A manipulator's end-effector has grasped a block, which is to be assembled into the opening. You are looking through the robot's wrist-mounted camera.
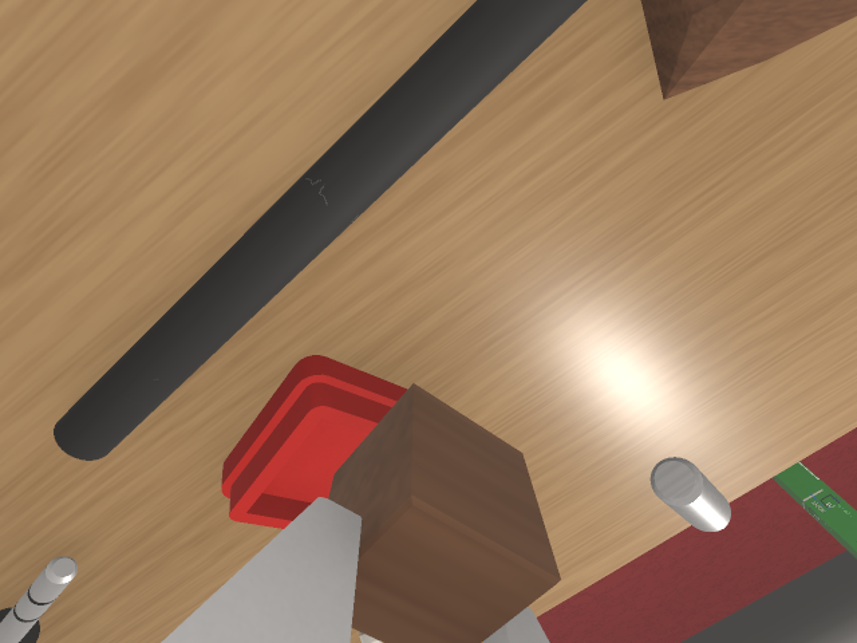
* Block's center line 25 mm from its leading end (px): (430,586)
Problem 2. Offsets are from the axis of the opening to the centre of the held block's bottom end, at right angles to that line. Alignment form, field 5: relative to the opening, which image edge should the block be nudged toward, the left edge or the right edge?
Left edge
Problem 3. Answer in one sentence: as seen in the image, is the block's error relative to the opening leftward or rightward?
Its error is rightward.
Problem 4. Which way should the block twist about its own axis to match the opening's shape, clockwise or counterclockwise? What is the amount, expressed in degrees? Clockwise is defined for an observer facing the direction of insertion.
0°
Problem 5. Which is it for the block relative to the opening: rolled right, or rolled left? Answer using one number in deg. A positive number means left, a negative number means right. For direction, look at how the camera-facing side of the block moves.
0
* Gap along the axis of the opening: 1.4 cm
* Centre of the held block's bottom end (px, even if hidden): (427,461)
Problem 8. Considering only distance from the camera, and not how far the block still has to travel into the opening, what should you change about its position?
Move it farther from the camera
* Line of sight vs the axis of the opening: 54°
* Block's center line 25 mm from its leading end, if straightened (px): (476,599)
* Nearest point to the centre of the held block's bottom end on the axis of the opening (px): (353,538)
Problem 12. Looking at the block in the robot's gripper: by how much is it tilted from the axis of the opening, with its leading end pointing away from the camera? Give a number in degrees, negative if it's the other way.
13
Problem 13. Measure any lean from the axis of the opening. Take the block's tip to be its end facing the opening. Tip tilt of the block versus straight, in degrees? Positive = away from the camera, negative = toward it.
+13°
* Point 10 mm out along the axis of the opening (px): (351,522)
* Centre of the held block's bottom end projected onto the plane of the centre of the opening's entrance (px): (408,409)
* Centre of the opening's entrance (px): (344,482)
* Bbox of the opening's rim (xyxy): [246, 418, 436, 532]
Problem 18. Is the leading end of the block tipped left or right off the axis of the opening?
Right
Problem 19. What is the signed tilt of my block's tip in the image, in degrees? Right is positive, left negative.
14°
